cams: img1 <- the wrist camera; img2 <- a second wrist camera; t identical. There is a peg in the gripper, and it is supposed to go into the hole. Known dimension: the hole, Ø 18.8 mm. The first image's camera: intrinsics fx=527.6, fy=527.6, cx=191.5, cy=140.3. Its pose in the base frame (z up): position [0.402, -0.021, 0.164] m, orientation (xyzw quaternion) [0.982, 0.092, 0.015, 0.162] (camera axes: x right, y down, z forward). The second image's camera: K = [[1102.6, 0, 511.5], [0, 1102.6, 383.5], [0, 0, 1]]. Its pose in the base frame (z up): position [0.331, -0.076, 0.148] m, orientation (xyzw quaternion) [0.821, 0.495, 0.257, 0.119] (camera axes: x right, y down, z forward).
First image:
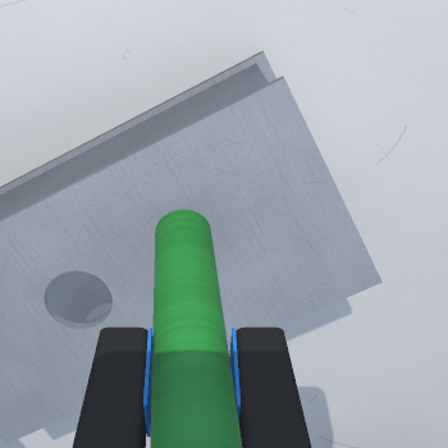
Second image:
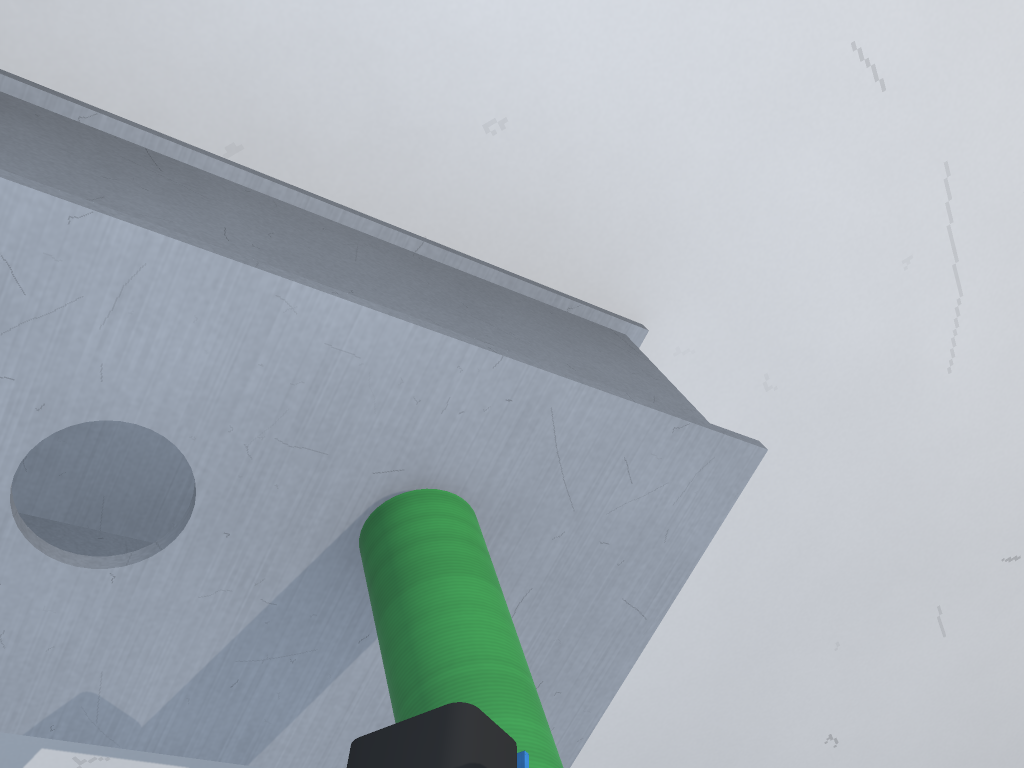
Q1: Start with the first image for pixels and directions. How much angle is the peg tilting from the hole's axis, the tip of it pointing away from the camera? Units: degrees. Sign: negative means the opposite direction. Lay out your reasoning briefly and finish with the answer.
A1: Tip at (183, 233)
50 mm back along its center line: (193, 398)
If it were straight, that would be at (178, 375)
The difference has a component of 21.3 px further from the camera
At about 4.68 px/mm, that's 21.3 / 4.68 = 4.6 mm
Its back end leans asin(4.6 / 50) = 5° that way, so its tip points nearer to the camera
Answer: -5

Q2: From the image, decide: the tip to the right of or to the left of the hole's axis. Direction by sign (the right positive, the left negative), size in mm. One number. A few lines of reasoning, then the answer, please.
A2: Tip at (183, 233), hole at (78, 300)
Gap along the axis ≈ 1.0 mm
Pushed straight in, it lands at (183, 231)
Its miss has a component of 88.7 px to the right
Scale that way ≈ 3.73 px/mm
Offset = 88.7 / 3.73 = 23.8 mm
Answer: 23.8

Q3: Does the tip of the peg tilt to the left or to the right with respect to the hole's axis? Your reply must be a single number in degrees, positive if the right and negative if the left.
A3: -4

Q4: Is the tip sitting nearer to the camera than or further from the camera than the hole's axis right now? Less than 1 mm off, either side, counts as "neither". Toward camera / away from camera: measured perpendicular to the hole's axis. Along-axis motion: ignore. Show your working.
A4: The first image: tip at (183, 233), hole at (78, 300)
The second image: tip at (419, 536), hole at (105, 497)
Let g be the gap along the axis, d the offset away from the first image's camera, and s the offset to the right in the first image
s ≈ 23.8 mm
In the first image it looks -23.1 mm out along the axis: 0.6 g + 0.79 d - 0.1 s = -23.1
In the second image it looks 35.4 mm across the axis (right is positive): -0.85 d + 0.52 s = 35.4
Solving: g = 1.1 mm, d = -27.1 mm
Answer: Nearer

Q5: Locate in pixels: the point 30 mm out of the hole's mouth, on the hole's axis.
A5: (50, 383)

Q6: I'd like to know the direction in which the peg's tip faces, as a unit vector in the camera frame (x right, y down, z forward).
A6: [-0.05, -0.42, 0.91]

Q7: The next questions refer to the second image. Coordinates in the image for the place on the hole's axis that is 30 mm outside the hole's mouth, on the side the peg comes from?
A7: (104, 686)

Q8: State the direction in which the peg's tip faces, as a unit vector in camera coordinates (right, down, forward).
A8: [-0.25, -0.54, 0.80]

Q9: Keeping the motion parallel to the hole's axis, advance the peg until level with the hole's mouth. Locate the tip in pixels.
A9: (417, 531)

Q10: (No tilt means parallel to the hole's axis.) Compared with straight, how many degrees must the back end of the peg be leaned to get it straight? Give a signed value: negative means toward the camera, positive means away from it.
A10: -5°
